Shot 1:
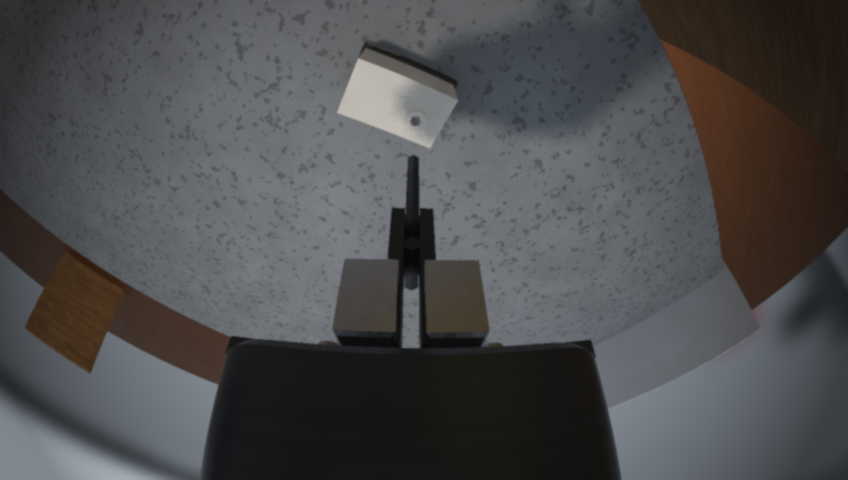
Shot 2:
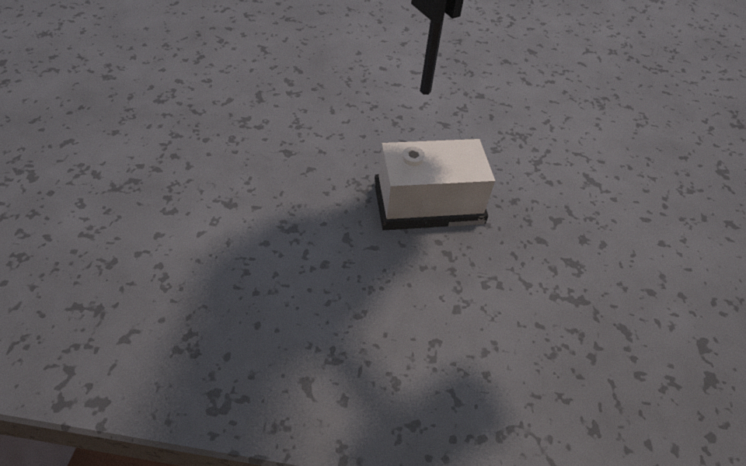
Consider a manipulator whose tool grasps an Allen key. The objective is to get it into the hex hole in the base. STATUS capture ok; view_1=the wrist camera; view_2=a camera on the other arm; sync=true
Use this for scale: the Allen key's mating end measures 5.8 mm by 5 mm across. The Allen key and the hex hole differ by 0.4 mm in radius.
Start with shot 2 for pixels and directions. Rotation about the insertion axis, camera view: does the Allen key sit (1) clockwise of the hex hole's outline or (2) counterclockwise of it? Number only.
2

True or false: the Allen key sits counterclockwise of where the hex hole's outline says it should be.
True.

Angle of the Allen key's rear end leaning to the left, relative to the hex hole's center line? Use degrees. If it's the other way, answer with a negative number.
0

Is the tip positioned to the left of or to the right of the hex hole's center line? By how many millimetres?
0.8 mm right
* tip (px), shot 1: [413, 159]
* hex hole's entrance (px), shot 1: [415, 121]
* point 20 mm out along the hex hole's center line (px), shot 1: [415, 137]
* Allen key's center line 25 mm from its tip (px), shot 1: [412, 193]
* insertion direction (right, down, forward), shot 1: [-0.02, -0.72, 0.69]
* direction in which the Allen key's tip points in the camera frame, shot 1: [-0.02, -0.72, 0.69]
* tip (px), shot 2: [425, 92]
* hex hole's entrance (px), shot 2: [413, 154]
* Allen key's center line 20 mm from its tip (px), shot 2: [431, 56]
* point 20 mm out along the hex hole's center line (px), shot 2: [418, 126]
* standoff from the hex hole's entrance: 42.0 mm
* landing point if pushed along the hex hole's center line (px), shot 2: [415, 154]
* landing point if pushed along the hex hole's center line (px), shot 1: [414, 120]
